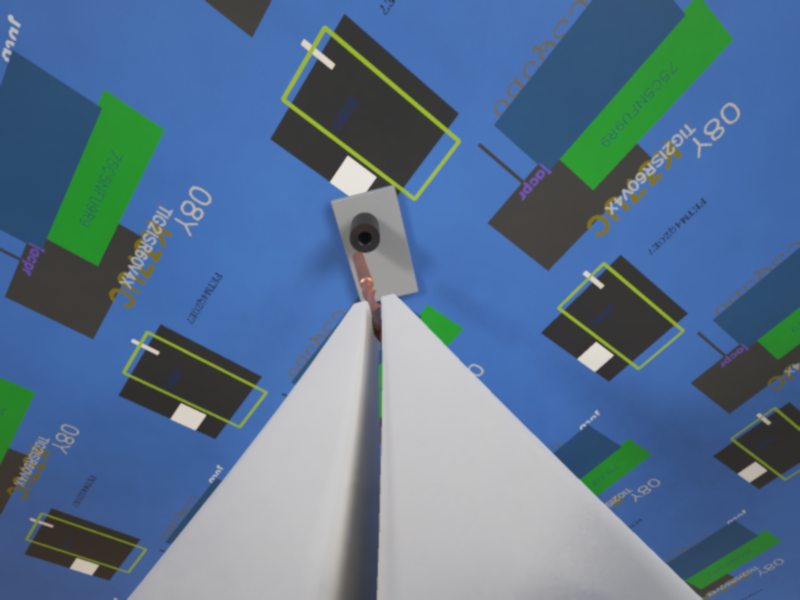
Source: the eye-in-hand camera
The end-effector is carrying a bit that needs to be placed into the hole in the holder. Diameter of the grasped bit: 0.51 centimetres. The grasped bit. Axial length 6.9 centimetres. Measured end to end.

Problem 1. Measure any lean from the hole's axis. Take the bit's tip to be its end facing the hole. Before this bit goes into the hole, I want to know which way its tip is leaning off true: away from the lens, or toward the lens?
Away from the lens
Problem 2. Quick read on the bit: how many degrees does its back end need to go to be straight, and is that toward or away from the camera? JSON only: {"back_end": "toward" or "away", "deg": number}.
{"back_end": "away", "deg": 2}
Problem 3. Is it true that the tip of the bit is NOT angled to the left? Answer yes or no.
no
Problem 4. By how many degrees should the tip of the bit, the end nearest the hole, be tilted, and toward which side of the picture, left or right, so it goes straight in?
7° to the right
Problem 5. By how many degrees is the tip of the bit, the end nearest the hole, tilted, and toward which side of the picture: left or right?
7° to the left
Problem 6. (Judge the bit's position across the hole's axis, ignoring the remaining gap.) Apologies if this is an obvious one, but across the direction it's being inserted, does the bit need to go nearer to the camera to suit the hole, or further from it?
nearer
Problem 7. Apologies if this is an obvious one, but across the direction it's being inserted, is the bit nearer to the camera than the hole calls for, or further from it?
further
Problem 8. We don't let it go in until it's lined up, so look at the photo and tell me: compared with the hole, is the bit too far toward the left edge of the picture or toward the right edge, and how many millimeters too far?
Toward the left edge, 2.8 mm
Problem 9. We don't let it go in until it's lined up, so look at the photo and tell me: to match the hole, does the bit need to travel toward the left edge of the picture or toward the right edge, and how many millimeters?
Toward the right edge, 2.8 mm
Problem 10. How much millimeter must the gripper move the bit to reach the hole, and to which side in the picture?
2.8 mm to the right
